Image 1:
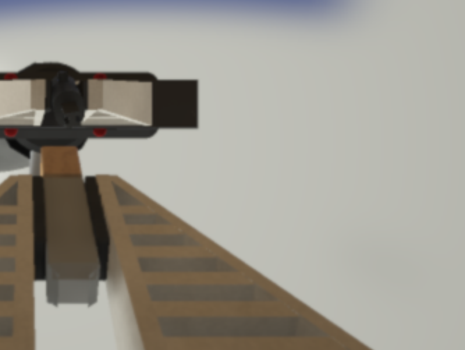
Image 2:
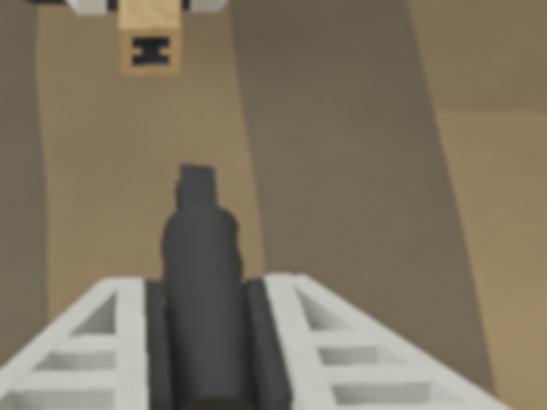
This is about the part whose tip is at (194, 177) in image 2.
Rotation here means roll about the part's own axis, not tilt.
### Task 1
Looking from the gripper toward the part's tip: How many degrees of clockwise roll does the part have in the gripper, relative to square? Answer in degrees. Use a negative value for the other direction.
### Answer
+9
